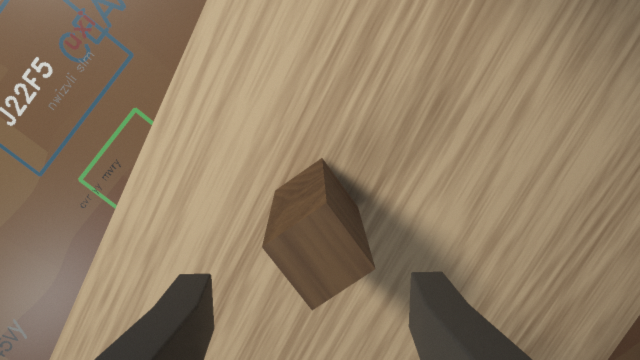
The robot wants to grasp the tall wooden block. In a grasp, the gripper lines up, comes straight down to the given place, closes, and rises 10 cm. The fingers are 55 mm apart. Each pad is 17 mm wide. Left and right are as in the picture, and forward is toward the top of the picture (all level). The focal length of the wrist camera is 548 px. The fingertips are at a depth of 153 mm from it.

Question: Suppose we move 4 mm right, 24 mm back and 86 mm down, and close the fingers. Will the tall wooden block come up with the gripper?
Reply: Yes.

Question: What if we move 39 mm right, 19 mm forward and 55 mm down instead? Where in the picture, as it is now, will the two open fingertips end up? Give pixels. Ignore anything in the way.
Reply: (341, 184) and (490, 183)

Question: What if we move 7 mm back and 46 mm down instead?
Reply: (235, 261) and (386, 260)

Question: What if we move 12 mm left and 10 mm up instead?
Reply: (160, 321) and (372, 319)
